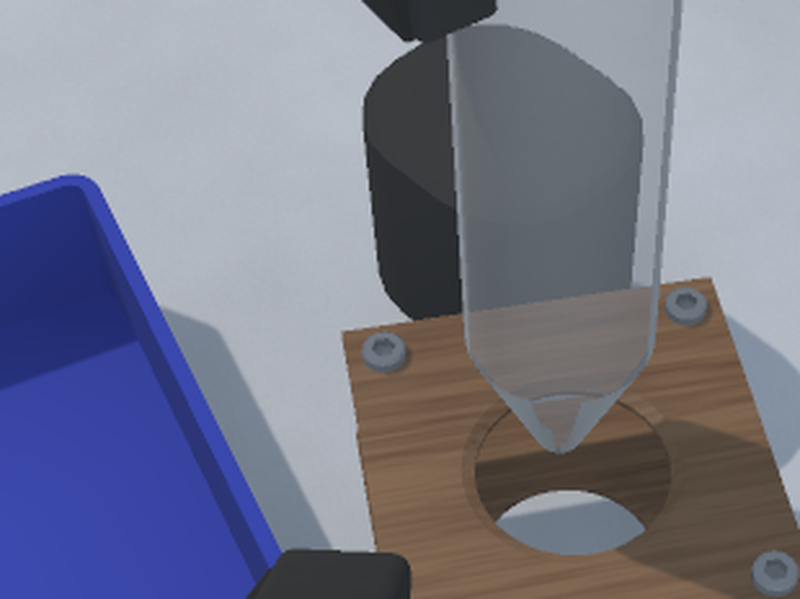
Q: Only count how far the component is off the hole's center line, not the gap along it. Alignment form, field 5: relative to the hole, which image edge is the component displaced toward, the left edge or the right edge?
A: Left edge

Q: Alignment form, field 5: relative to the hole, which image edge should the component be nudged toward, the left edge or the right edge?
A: Right edge

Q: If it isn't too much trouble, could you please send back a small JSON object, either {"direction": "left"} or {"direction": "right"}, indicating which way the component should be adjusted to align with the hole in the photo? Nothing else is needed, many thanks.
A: {"direction": "right"}

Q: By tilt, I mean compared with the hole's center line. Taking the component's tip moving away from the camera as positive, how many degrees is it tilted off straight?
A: -2.9°

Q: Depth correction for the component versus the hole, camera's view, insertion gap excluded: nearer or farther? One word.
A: nearer

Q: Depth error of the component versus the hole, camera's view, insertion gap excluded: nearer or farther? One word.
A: farther

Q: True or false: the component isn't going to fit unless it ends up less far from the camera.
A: True
